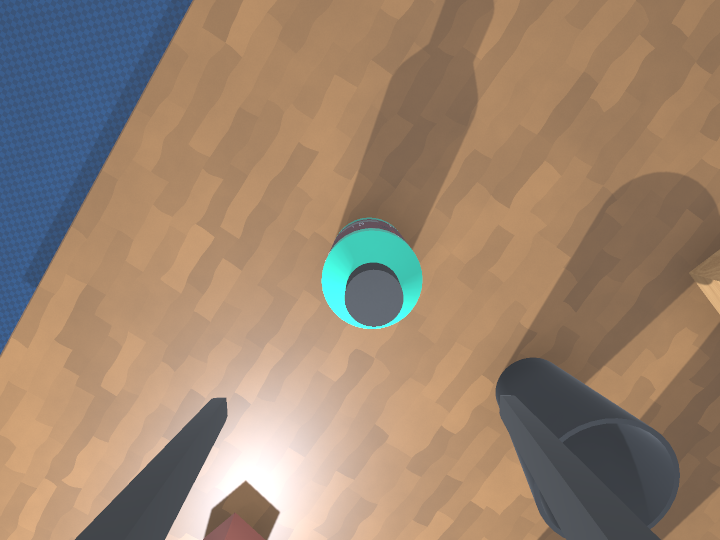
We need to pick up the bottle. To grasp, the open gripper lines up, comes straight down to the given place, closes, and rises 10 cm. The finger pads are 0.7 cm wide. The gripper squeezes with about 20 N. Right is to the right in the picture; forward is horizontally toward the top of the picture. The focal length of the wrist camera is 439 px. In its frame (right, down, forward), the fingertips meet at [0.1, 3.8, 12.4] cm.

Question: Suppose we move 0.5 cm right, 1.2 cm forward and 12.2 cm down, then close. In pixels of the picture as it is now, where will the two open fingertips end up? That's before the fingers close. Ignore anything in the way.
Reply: [301, 275] and [441, 274]

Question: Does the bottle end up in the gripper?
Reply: Yes
